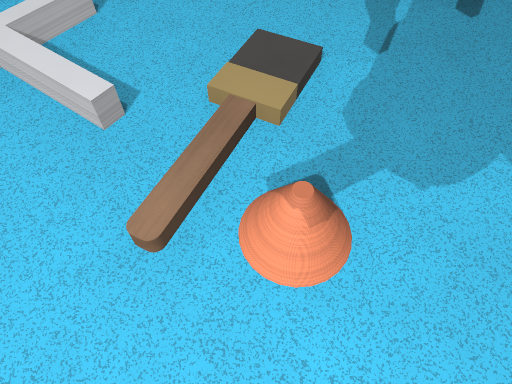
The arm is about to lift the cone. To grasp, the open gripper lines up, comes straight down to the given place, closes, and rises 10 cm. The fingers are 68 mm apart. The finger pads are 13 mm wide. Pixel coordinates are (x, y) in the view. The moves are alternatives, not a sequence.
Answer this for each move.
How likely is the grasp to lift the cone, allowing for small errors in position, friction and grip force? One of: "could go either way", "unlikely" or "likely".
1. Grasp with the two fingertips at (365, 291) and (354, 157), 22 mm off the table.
unlikely
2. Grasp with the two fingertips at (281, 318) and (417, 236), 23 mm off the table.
unlikely
